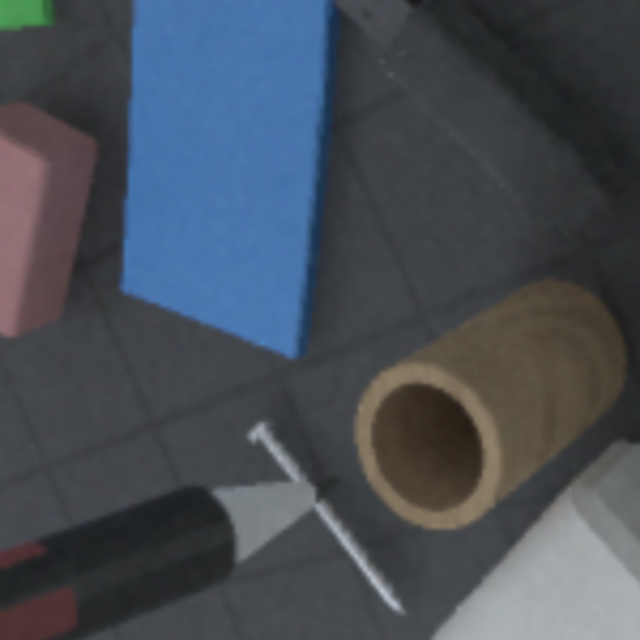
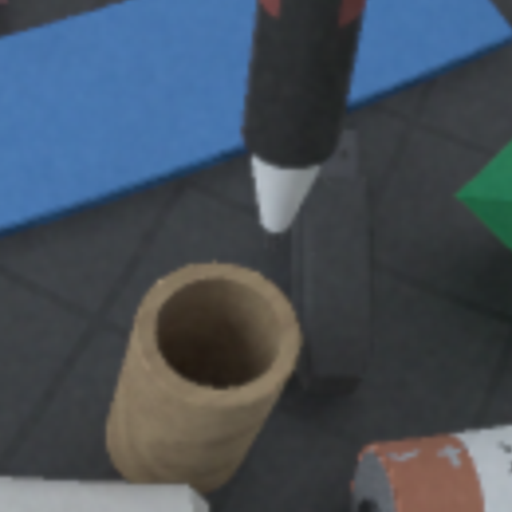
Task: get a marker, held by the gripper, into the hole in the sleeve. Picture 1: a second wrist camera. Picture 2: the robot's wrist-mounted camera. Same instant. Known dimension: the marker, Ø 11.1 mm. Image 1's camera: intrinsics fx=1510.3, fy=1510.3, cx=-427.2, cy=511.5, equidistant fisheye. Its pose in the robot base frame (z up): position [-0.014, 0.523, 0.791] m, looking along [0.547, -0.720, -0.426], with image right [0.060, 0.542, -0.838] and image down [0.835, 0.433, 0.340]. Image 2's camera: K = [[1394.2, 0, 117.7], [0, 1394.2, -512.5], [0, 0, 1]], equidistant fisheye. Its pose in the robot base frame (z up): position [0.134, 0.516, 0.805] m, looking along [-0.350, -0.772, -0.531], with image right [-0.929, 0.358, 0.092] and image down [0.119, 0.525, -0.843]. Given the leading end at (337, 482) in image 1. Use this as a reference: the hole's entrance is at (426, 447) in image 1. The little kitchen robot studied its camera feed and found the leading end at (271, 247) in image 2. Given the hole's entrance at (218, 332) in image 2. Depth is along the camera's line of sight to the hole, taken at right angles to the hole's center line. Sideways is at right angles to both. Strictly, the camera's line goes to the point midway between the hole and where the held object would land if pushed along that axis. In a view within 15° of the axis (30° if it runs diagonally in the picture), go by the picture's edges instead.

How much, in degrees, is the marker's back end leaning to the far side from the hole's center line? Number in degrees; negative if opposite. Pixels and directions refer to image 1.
6
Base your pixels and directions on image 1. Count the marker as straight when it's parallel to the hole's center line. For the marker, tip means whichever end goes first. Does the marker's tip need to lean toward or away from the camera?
It needs to lean away from the camera.
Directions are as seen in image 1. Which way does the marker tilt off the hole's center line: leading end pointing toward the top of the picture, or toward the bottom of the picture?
down
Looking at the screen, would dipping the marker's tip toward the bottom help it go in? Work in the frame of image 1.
No
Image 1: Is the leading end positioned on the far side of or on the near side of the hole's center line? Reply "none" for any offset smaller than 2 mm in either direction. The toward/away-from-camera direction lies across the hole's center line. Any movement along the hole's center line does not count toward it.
near side
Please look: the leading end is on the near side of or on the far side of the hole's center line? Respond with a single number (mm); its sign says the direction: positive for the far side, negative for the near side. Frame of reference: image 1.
-2.5
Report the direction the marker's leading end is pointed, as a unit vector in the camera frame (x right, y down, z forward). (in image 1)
[0.92, -0.26, 0.29]
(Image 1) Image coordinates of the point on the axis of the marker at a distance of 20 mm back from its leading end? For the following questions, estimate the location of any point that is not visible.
(217, 529)
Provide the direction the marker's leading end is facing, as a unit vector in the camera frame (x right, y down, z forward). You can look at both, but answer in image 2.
[-0.02, 0.92, 0.39]
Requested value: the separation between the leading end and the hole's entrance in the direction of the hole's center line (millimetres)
23.0 mm
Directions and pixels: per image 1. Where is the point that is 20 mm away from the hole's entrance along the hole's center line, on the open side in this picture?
(348, 500)
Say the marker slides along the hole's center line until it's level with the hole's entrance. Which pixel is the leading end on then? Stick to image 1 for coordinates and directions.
(429, 421)
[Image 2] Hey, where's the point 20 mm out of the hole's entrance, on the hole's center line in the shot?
(243, 270)
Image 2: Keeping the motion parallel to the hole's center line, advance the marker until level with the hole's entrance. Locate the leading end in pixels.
(240, 321)
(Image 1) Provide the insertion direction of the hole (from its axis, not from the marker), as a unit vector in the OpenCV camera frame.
[0.84, -0.34, 0.43]
